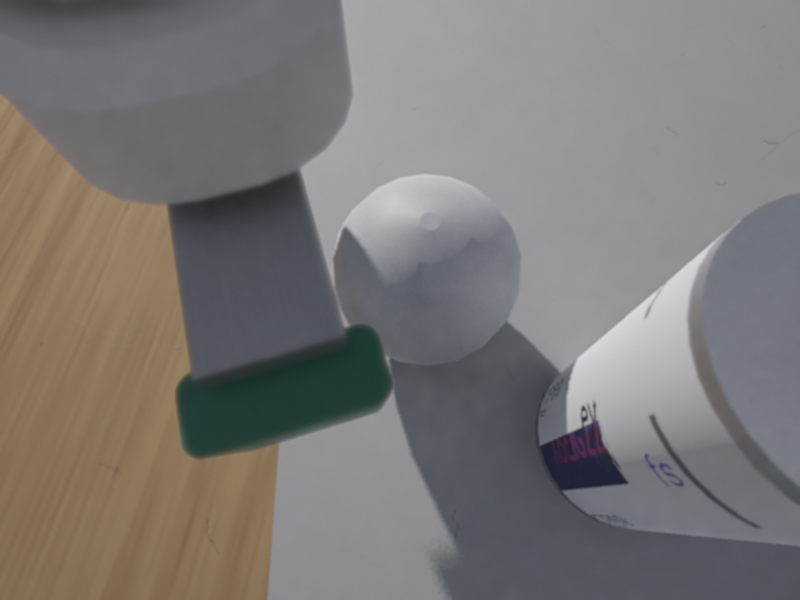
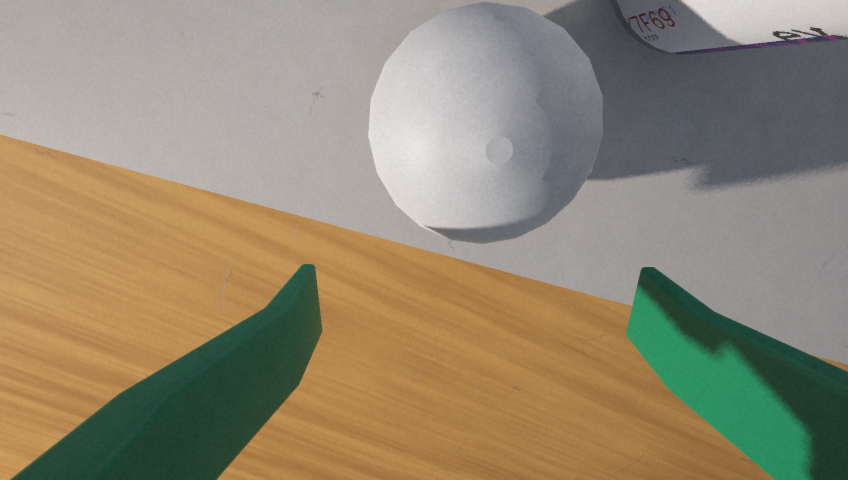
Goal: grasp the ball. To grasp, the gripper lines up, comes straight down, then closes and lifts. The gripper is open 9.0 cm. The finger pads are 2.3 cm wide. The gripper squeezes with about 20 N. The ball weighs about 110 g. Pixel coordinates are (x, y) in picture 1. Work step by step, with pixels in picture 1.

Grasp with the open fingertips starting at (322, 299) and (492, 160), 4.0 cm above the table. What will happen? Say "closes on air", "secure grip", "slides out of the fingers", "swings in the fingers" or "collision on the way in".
Way in: clear.
The fingers overlap it by 3.0 cm from their tips.
Width at the pads: 6.8 cm
Once gripped, the pads press on it about 15° from head-on.
Weight: about 110 g
Center of mass: (425, 271), 1.5 cm horizontally from the middle of where it's gripped
The pads can hold that.
Answer: secure grip
